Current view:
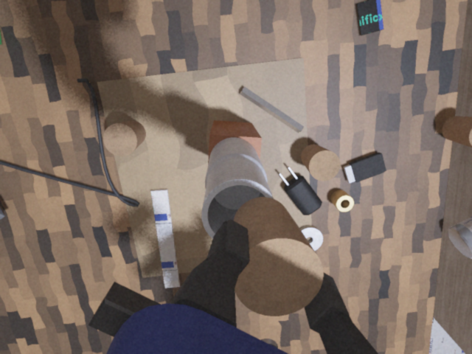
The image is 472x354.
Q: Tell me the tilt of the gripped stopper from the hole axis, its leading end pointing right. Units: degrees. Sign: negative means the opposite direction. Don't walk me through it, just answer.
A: -1.2
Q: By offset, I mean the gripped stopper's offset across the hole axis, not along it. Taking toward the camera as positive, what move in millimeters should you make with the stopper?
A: 6 mm
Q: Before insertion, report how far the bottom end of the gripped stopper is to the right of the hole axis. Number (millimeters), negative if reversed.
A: +10
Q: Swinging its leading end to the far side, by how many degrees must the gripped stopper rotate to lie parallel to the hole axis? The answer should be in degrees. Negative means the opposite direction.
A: +1.0
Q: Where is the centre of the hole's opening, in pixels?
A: (239, 215)
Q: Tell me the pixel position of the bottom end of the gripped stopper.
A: (261, 223)
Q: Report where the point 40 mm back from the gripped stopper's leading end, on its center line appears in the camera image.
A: (276, 270)
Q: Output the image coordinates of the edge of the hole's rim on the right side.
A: (271, 209)
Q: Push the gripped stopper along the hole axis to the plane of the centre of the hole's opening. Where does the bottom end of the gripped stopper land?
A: (261, 223)
